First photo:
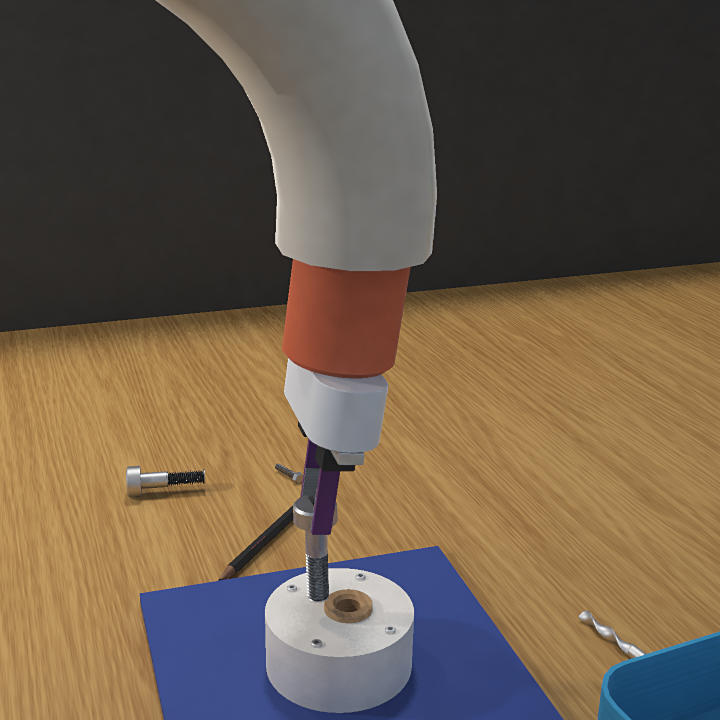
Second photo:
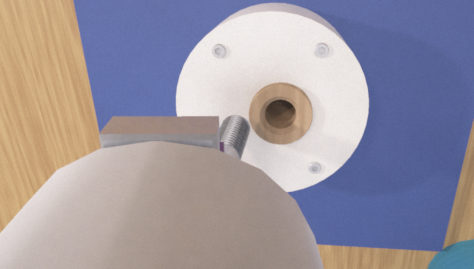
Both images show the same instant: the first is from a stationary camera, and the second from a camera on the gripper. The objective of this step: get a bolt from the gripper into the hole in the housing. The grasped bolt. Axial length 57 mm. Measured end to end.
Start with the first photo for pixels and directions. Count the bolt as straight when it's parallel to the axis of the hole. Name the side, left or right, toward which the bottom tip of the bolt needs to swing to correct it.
left

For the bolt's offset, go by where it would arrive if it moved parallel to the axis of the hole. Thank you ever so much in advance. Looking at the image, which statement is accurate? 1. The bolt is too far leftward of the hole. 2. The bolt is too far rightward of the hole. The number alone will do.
1

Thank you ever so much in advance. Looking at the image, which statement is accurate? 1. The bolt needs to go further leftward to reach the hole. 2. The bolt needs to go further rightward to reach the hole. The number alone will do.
2

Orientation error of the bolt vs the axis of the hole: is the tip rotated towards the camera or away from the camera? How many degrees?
0.3 degrees towards

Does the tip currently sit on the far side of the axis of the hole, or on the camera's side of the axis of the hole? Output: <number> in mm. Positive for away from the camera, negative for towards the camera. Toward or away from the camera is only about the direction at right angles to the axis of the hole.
-7.0

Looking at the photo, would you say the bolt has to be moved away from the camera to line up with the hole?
Yes
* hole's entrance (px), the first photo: (348, 602)
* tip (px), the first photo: (318, 596)
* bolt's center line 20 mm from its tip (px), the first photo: (317, 564)
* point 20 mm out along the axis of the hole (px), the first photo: (348, 571)
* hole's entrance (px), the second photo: (280, 116)
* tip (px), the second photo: (235, 128)
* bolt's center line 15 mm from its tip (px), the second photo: (229, 143)
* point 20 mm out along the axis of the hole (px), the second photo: (279, 136)
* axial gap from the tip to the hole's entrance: 8.6 mm
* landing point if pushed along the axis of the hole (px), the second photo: (238, 120)
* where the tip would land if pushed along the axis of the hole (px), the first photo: (318, 610)

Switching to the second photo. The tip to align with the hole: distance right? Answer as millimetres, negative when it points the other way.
+16.9

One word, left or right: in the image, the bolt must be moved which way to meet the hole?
right

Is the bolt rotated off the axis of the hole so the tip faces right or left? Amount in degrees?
1.9 degrees right

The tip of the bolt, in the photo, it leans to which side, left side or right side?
right
